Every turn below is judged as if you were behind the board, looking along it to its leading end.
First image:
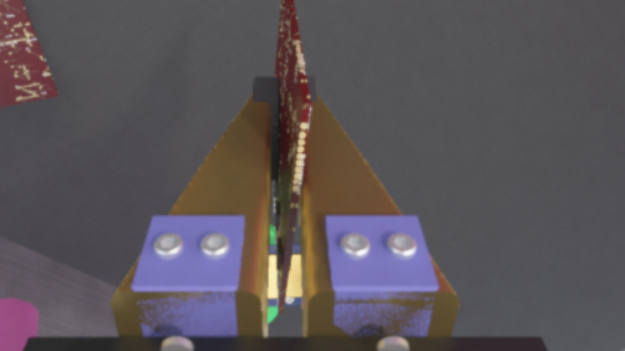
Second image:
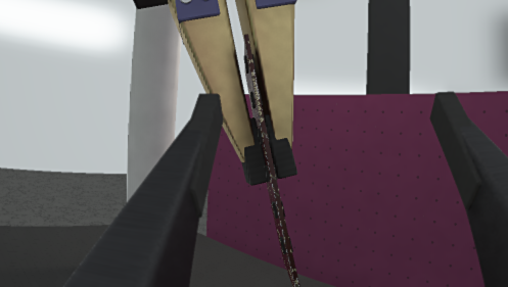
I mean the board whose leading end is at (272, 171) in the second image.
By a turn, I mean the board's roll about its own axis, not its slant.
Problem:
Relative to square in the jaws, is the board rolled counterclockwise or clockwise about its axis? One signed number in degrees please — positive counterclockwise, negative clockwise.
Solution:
2
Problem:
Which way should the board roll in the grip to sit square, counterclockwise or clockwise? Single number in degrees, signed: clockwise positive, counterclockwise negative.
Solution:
2
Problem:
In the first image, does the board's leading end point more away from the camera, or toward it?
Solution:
Away
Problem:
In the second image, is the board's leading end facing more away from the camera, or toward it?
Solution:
Toward
